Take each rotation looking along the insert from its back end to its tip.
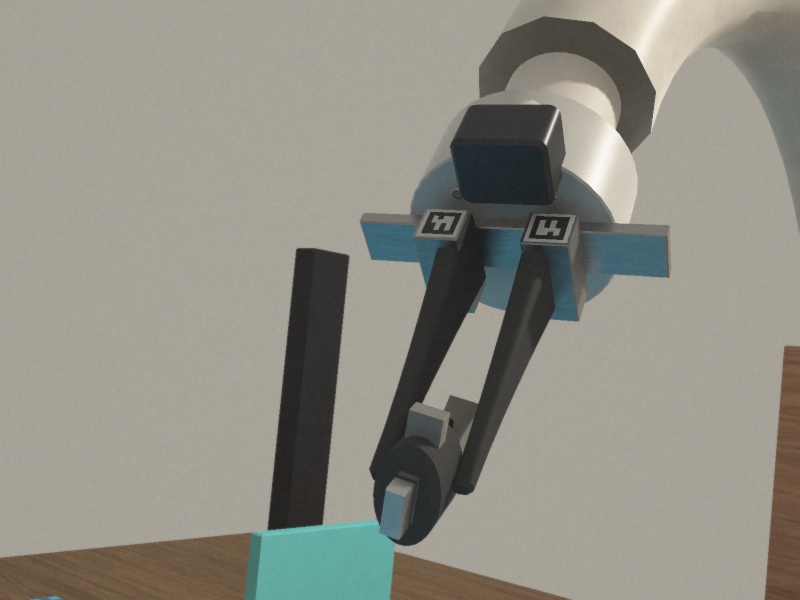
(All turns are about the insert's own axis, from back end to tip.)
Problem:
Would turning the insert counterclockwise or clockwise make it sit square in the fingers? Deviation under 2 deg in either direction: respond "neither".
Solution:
clockwise

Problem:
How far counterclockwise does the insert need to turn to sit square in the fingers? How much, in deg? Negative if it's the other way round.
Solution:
-12
